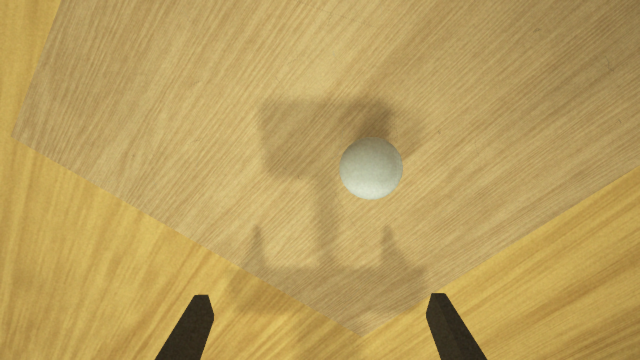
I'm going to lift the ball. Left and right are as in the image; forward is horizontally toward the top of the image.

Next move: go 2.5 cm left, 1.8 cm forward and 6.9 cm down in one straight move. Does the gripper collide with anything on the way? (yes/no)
yes
